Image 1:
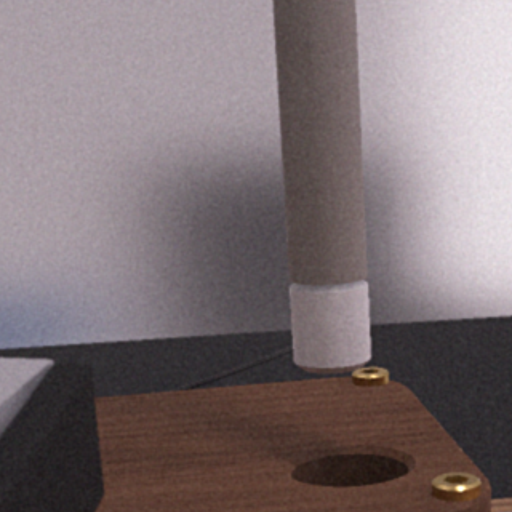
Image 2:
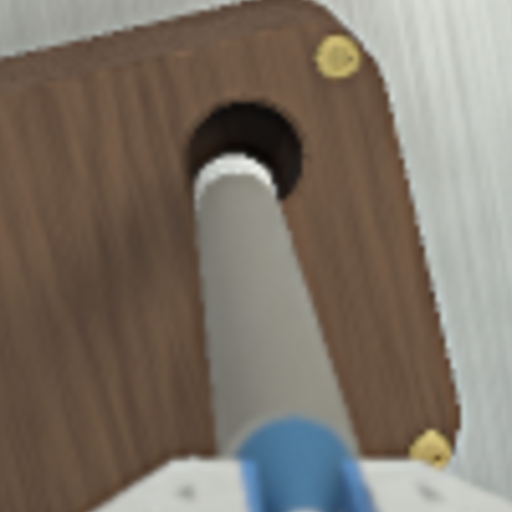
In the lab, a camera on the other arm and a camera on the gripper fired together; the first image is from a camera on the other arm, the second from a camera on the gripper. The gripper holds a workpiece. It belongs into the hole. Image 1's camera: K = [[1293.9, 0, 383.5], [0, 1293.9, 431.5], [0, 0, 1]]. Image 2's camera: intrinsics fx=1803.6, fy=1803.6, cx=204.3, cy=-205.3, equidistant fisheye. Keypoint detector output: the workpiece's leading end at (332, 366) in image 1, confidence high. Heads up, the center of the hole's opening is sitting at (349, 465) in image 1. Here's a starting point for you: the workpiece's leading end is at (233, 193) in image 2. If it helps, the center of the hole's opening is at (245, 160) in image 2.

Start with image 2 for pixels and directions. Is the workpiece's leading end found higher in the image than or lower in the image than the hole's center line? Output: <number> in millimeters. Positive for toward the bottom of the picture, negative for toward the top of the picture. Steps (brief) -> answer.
Leading end at (233, 193), hole at (245, 160)
Gap along the axis ≈ 13.0 mm
Pushed straight in, it lands at (229, 174)
Its miss has a component of 13.1 px toward the bottom of the picture
Scale that way ≈ 7.4 px/mm
Offset = 13.1 / 7.4 = 1.8 mm
Answer: 1.8
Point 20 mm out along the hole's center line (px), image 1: (342, 316)
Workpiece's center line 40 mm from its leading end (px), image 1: (316, 46)
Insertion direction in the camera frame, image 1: [0.04, 0.96, 0.29]
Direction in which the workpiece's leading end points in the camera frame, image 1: [0.04, 0.96, 0.29]
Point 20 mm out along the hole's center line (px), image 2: (253, 190)
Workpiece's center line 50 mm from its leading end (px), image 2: (254, 293)
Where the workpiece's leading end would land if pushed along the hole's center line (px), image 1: (337, 460)

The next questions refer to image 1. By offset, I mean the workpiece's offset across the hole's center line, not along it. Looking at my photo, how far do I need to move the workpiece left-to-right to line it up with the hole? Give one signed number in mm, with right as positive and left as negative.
+1.6 mm

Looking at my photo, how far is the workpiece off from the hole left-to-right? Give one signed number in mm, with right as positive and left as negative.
-1.6 mm
